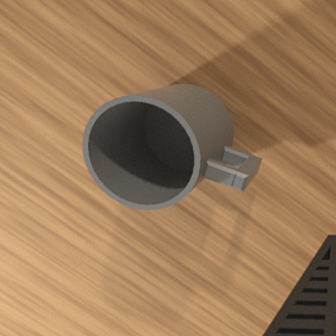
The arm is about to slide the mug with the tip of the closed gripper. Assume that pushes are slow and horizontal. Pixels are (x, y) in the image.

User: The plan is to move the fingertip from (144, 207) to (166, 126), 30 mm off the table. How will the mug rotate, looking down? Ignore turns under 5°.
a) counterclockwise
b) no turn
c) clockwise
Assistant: c
